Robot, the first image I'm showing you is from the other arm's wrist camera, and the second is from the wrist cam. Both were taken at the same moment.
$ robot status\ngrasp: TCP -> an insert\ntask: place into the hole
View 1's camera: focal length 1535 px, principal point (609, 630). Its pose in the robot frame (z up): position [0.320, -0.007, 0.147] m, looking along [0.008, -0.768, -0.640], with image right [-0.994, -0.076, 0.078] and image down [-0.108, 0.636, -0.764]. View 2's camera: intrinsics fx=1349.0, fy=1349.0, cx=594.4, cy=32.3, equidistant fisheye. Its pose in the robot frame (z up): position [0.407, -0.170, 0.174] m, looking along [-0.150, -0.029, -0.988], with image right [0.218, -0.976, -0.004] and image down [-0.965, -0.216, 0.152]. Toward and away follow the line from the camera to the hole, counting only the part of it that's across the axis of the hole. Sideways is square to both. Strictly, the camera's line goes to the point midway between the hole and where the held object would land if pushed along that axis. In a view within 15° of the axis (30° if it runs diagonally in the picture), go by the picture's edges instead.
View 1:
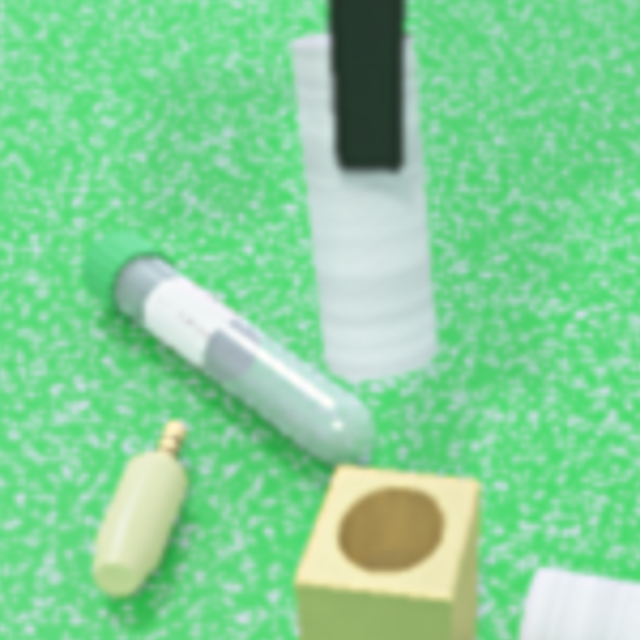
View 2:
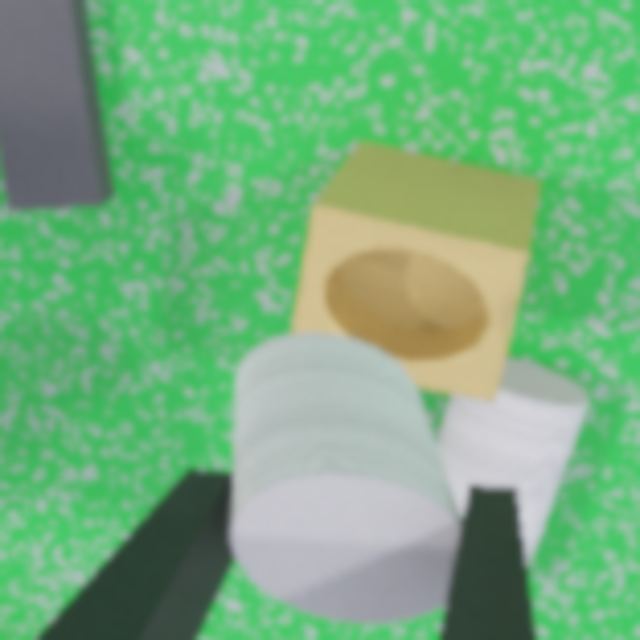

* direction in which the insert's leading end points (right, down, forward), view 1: [0.02, 0.89, 0.45]
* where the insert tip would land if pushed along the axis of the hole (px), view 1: (385, 544)

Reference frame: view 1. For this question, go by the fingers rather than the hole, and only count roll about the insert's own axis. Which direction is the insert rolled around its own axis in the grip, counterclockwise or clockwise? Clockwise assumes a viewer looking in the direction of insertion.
clockwise
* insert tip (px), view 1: (382, 356)
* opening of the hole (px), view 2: (404, 307)

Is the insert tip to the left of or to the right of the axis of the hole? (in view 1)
left

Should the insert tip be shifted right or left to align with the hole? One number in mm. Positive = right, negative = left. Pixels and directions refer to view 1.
0.8

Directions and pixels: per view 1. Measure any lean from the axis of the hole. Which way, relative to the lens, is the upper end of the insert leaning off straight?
Away from the lens

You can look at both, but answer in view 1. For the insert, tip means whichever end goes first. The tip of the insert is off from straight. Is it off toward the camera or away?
toward
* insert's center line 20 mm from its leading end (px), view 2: (341, 477)
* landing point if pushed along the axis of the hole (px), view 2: (372, 299)

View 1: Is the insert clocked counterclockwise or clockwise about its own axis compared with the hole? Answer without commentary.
clockwise
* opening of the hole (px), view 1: (392, 527)

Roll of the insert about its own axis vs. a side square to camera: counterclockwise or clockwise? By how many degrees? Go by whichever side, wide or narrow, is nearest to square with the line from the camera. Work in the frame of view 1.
clockwise, 17°
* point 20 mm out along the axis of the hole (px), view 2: (377, 377)

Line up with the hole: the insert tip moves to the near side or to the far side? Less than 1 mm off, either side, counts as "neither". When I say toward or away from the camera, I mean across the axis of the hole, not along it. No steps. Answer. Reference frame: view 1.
far side

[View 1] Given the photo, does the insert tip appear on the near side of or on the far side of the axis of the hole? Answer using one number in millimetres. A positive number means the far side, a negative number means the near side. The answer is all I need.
-3.6
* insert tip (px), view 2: (328, 393)
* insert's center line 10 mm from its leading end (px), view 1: (374, 267)
